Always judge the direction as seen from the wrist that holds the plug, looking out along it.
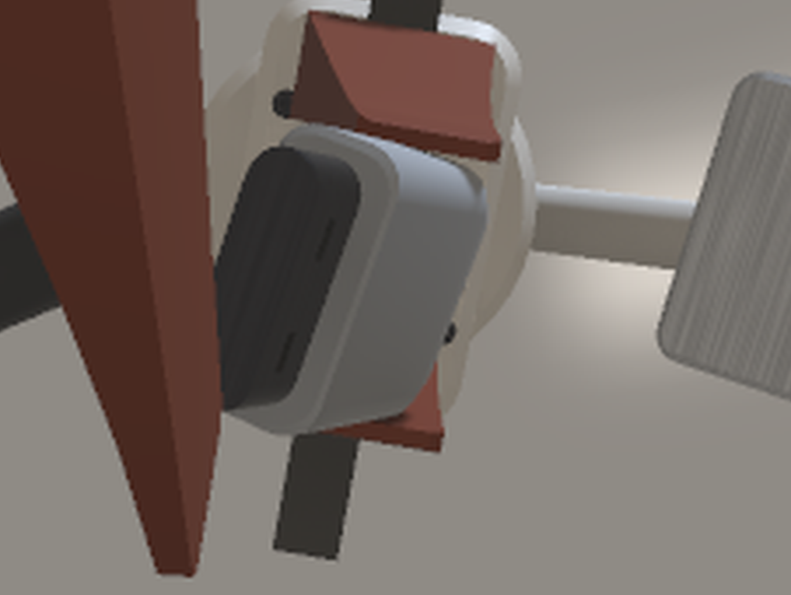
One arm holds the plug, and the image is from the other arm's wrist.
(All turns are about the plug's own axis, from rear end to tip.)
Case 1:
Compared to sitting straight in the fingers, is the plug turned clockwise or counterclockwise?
Counterclockwise
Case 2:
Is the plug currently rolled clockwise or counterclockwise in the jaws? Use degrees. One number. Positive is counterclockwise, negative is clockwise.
10
